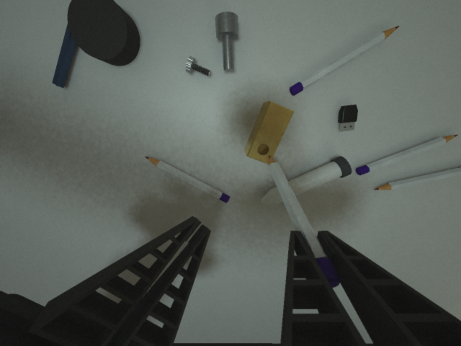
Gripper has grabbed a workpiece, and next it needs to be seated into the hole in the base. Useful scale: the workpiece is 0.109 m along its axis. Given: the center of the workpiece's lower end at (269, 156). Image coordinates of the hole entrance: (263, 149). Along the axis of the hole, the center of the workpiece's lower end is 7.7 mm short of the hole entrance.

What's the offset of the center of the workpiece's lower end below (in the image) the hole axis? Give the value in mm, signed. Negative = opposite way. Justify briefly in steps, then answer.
Leading end at (269, 156), hole at (263, 149)
Gap along the axis ≈ 7.7 mm
Pushed straight in, it lands at (267, 154)
Its miss has a component of 4.9 px down in the image
Scale that way ≈ 1.03 px/mm
Offset = 4.9 / 1.03 = 4.8 mm
Answer: 4.8
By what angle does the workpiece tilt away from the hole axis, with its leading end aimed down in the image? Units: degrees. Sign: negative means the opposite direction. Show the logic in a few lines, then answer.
Leading end at (269, 156)
50 mm back along its center line: (287, 193)
If it were straight, that would be at (284, 173)
The difference has a component of 22.3 px down in the image
At about 1.36 px/mm, that's 22.3 / 1.36 = 16.4 mm
Its tail end leans asin(16.4 / 50) = 19° that way, so its leading end points up in the image
Answer: -19
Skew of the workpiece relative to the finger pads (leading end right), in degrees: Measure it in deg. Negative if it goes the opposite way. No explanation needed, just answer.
-5
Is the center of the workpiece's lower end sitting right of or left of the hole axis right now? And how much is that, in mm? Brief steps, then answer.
Leading end at (269, 156), hole at (263, 149)
Gap along the axis ≈ 7.7 mm
Pushed straight in, it lands at (267, 154)
Its miss has a component of 4.5 px right
Scale that way ≈ 1.04 px/mm
Offset = 4.5 / 1.04 = 4.3 mm
Answer: right, 4.3 mm
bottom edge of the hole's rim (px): (262, 155)
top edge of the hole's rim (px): (263, 143)
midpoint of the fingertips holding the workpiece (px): (308, 236)
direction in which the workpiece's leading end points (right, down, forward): [-0.09, -0.61, 0.79]
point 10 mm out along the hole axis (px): (265, 151)
